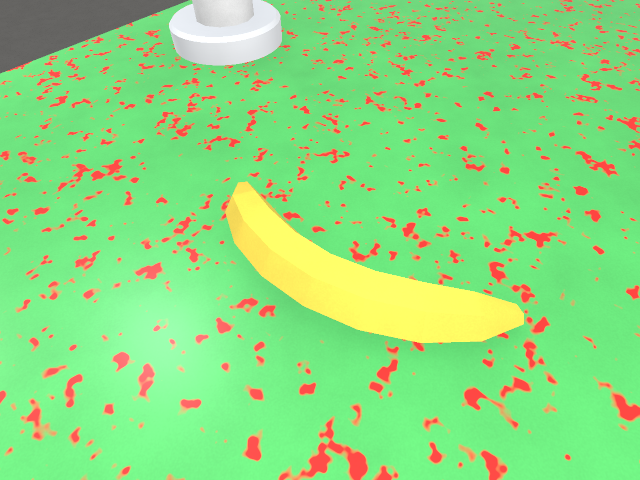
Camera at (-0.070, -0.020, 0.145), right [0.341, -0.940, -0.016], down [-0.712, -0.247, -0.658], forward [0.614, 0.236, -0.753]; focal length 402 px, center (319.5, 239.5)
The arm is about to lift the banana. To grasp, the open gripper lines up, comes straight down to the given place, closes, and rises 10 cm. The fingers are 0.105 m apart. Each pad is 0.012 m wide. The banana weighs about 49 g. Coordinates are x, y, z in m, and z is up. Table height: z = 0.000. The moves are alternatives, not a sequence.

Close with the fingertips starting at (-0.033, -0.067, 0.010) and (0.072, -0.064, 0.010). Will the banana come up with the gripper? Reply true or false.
false

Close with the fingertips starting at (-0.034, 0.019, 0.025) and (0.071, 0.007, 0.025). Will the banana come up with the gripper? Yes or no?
No
